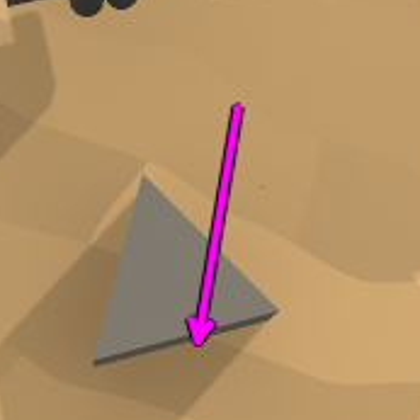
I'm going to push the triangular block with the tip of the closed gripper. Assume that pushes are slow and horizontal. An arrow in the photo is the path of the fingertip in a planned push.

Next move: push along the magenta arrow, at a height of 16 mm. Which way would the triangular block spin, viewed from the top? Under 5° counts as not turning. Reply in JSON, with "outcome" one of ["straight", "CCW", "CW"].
{"outcome": "CW"}
